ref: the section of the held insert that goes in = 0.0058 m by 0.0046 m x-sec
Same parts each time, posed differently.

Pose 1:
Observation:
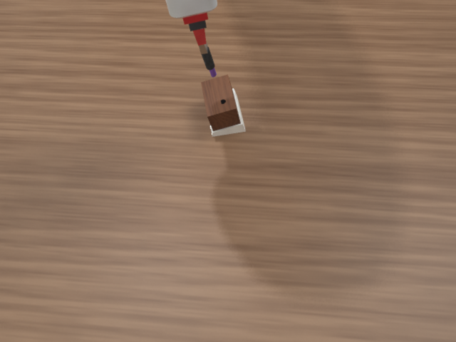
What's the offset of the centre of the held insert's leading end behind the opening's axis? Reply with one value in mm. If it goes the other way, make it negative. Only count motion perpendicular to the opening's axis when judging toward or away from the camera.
6.4
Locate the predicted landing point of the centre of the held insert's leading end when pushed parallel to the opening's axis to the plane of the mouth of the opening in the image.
(221, 97)
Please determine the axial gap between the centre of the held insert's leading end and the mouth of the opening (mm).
29.5

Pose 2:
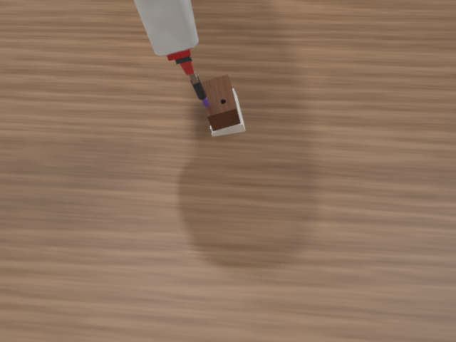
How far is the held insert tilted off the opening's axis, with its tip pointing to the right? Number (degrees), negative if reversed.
3
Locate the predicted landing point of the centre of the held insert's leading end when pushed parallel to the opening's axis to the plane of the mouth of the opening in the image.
(206, 106)
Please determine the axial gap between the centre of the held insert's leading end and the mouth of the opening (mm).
1.9

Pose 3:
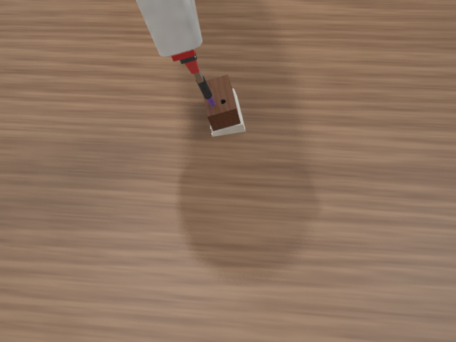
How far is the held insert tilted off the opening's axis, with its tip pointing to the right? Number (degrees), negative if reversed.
4
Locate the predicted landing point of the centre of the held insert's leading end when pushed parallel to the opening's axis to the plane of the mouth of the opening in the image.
(212, 104)
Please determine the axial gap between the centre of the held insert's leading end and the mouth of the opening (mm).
0.3

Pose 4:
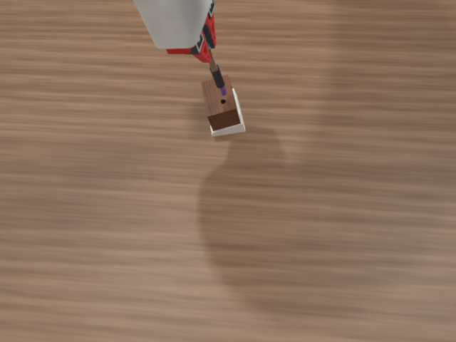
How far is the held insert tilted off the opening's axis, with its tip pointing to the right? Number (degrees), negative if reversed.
1
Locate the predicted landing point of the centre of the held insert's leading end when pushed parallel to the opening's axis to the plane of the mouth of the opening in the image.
(226, 100)
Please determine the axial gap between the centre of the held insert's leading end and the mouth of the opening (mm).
10.0

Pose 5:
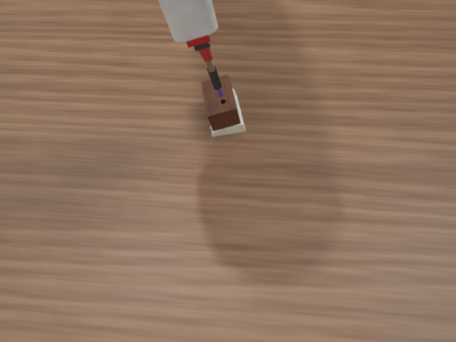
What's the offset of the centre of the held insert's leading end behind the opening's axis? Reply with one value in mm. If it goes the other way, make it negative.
0.0
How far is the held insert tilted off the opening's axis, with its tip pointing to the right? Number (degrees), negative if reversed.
0
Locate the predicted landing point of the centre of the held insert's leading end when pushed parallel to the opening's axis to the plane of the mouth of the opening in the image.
(222, 101)
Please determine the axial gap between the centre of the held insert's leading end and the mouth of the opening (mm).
8.4

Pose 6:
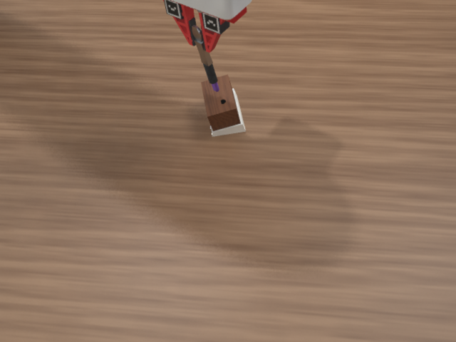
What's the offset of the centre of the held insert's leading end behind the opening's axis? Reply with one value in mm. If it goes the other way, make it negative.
8.5
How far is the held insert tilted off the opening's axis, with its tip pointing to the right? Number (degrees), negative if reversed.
-1
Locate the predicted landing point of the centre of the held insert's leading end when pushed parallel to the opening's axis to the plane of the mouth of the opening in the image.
(218, 96)
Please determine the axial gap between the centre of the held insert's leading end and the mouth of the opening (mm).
9.0

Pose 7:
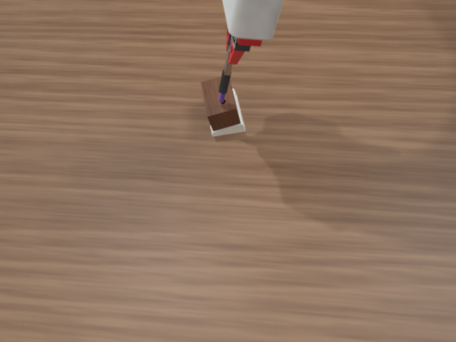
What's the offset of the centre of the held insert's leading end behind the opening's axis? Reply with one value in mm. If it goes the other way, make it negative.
-2.9
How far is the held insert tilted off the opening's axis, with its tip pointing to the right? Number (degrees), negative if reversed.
-23
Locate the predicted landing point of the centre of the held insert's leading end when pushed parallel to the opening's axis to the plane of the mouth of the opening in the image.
(222, 104)
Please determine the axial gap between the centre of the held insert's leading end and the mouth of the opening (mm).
5.2

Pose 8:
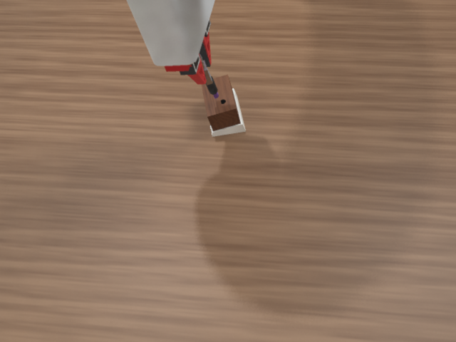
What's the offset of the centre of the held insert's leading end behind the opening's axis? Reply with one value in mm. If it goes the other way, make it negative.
3.5
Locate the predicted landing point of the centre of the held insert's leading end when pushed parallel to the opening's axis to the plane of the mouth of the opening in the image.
(217, 100)
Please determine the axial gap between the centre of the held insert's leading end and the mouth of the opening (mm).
7.0
